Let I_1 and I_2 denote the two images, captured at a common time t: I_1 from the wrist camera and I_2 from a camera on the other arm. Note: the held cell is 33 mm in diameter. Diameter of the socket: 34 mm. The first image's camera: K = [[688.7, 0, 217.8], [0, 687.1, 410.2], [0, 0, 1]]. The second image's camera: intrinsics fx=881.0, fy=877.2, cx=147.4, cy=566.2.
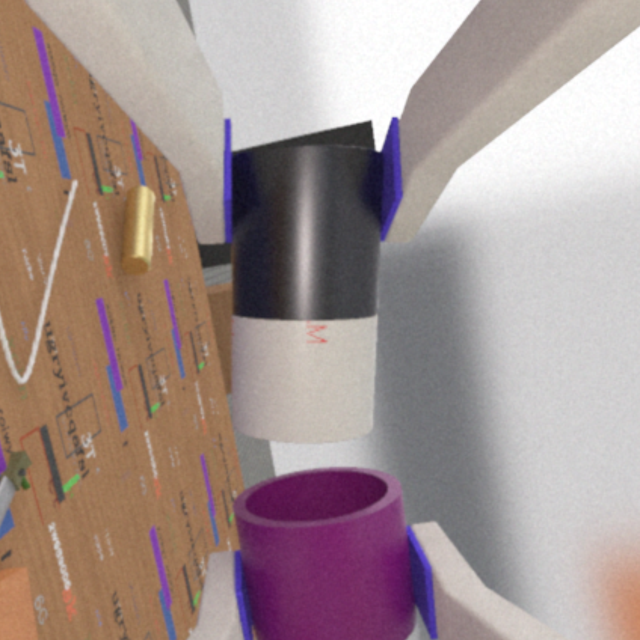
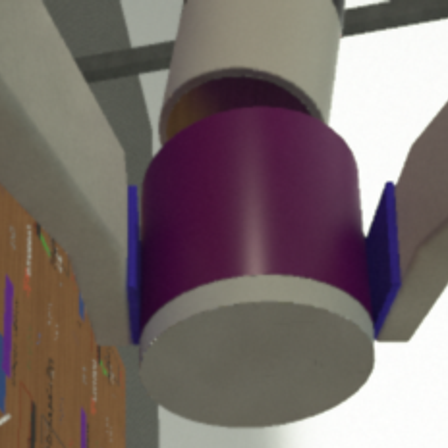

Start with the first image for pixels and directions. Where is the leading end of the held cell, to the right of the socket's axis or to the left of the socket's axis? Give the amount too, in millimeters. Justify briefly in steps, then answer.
Tip at (301, 425), socket at (315, 493)
Gap along the axis ≈ 16.2 mm
Pushed straight in, it lands at (310, 489)
Its miss has a component of 3.8 px left
Scale that way ≈ 4.19 px/mm
Offset = 3.8 / 4.19 = 0.9 mm
So: Left, 0.9 mm

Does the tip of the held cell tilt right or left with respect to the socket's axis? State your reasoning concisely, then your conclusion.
Tip at (301, 425)
50 mm back along its center line: (305, 208)
If it were straight, that would be at (269, 211)
The difference has a component of 36.3 px right
At about 4.54 px/mm, that's 36.3 / 4.54 = 8.0 mm
Its tail end leans asin(8.0 / 50) = 9° that way, so its tip points left
So: Left

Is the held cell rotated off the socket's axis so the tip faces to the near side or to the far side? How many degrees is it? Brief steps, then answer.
If it were straight, the held cell would be seen about 76° from end-on
It's seen about 76° from end-on
Its tail end leans 76 - 76 = 0°
So: 0 degrees

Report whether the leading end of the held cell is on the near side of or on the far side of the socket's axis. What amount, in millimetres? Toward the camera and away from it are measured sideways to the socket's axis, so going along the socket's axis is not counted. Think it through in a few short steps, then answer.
The first image: tip at (301, 425), socket at (315, 493)
The second image: tip at (241, 140), socket at (249, 195)
Let g be the gap along the axis, d the offset away from the first image's camera, and s the offset to the right in the first image
s ≈ -0.9 mm
In the first image it looks 16.4 mm out along the axis: 0.94 g + 0.34 d = 16.4
In the second image it looks 9.9 mm out along the axis: 0.74 g - 0.67 d - 0.04 s = 9.9
Solving: g = 16.3 mm, d = 3.2 mm
So: Far side, 3.2 mm
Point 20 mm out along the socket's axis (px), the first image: (303, 413)
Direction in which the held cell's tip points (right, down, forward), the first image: [0.01, 0.97, 0.22]
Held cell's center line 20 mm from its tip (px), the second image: (254, 62)
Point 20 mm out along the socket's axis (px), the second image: (245, 111)
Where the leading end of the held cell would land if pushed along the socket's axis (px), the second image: (243, 207)
